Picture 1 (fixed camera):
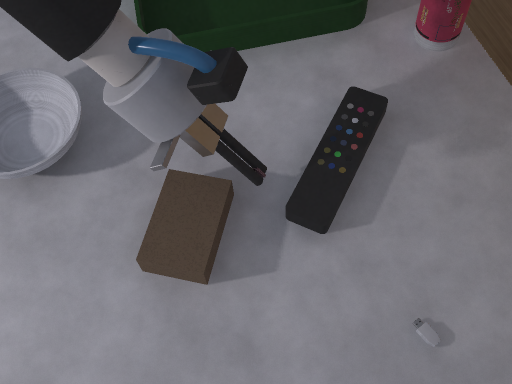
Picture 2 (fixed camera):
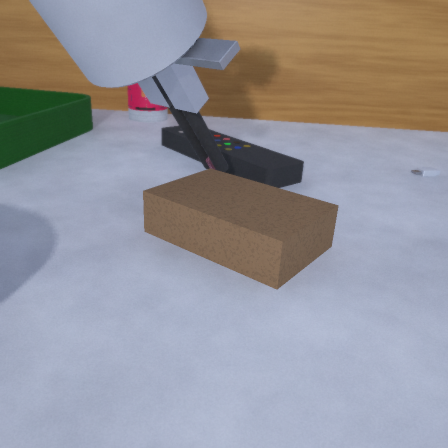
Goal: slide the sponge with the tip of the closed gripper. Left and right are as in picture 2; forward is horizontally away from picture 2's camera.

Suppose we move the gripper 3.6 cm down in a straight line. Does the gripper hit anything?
Yes
